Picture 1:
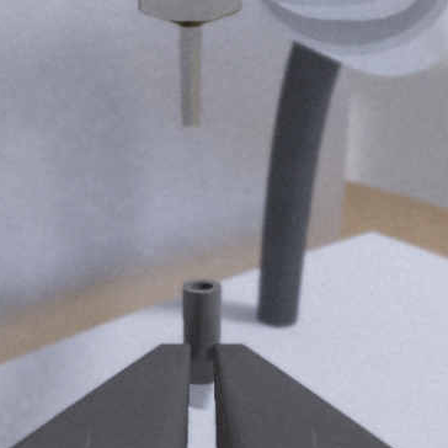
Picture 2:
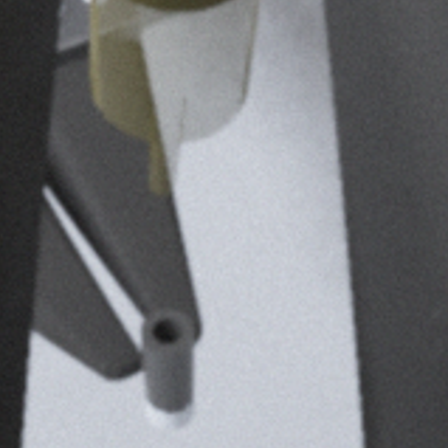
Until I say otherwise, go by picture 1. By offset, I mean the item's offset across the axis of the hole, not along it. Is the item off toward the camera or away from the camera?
toward the camera
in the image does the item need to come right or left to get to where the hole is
right
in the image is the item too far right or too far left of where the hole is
too far left
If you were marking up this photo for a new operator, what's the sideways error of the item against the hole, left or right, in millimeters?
Left, 1.8 mm
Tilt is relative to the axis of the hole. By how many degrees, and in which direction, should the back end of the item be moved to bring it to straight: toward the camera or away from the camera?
6°, toward the camera
